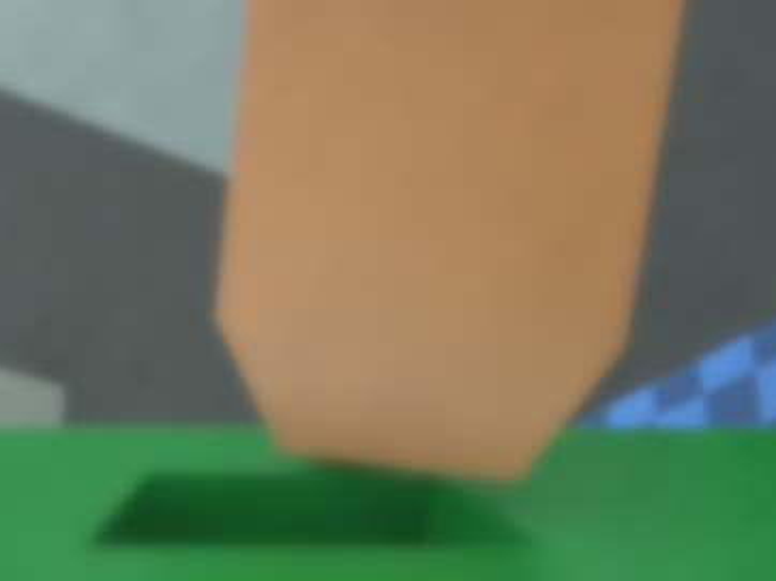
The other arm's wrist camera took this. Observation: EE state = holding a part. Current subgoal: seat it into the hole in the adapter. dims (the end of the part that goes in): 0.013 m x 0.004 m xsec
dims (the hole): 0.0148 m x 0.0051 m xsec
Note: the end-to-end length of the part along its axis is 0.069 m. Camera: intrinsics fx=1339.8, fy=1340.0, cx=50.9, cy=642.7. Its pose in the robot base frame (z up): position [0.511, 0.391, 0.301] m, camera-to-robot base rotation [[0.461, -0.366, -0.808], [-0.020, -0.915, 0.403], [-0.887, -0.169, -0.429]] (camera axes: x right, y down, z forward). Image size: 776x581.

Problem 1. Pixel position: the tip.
[402, 461]
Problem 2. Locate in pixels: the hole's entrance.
[303, 508]
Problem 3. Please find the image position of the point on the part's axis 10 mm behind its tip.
[444, 153]
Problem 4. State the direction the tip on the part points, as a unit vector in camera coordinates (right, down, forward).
[-0.06, 0.96, 0.26]
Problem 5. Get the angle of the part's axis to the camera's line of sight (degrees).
83.7
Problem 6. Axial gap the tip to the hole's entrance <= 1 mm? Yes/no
yes
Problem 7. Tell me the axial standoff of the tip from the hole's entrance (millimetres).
0.8
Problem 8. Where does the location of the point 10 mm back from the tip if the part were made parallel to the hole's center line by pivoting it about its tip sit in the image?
[452, 162]
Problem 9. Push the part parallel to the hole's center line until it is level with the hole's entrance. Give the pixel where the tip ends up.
[399, 481]
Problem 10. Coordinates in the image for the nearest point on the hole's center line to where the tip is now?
[305, 487]
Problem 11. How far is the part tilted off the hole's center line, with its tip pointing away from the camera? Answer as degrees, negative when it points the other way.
-19.6
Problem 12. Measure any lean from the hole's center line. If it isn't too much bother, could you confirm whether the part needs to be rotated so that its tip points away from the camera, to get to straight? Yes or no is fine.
Yes
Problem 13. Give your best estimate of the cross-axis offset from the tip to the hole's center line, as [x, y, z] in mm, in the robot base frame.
[-0.8, -1.5, 3.7]
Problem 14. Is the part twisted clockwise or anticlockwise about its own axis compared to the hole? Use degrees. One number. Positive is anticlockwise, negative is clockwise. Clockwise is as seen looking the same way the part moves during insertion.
-28.0
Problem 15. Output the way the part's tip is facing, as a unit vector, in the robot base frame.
[-0.59, -0.77, -0.22]
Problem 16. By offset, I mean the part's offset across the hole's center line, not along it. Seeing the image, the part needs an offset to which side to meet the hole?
The left
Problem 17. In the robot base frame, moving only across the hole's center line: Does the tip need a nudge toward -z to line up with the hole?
no
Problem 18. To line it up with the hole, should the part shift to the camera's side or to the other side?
the camera's side
